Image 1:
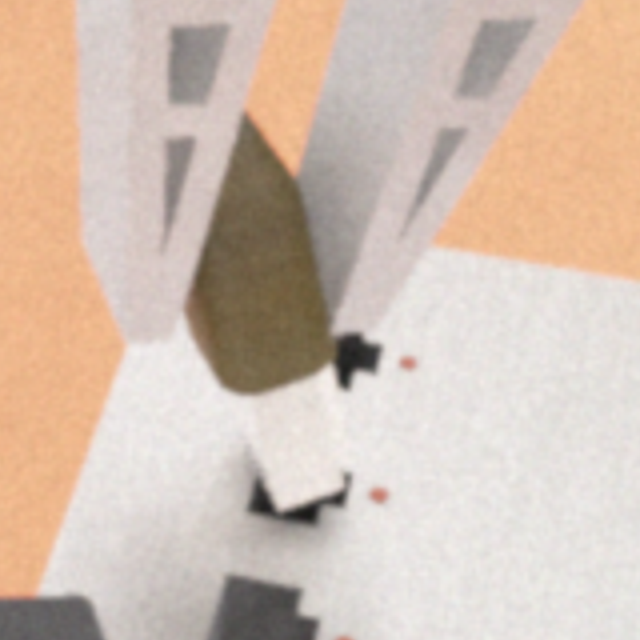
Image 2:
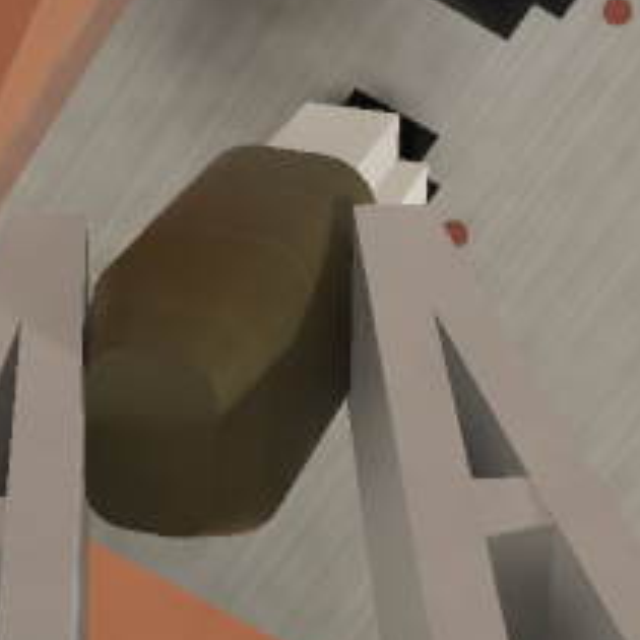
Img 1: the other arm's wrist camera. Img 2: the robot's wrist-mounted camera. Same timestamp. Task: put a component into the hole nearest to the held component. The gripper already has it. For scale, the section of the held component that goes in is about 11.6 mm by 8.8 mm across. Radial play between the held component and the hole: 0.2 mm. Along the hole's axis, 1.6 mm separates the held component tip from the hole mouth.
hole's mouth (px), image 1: [291, 479]
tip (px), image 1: [291, 466]
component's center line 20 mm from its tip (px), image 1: [251, 302]
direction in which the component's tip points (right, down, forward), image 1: [0.27, 0.83, 0.49]
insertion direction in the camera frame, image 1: [0.01, 0.81, 0.58]
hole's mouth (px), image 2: [352, 175]
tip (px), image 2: [350, 185]
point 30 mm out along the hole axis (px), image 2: [334, 428]
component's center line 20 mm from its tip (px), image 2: [264, 296]
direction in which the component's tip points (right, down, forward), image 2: [0.28, -0.20, 0.94]
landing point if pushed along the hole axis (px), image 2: [350, 174]
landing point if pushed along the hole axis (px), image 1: [290, 479]
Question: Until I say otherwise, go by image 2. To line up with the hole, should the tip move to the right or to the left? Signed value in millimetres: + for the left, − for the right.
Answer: 0
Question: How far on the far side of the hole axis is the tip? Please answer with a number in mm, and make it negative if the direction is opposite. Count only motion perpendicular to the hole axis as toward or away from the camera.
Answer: 0
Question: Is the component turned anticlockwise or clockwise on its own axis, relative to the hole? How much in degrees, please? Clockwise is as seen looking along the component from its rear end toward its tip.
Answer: 30° anticlockwise
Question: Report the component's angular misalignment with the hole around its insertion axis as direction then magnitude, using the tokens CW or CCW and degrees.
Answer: CCW 30
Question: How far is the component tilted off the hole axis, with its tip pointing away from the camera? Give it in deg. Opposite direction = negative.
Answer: 8
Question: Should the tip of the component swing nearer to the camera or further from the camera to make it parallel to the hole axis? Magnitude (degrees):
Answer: 8° nearer
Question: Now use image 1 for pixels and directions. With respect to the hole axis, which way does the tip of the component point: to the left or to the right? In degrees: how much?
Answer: 15° right
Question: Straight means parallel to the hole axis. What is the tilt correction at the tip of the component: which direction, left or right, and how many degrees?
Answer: Left, 15°
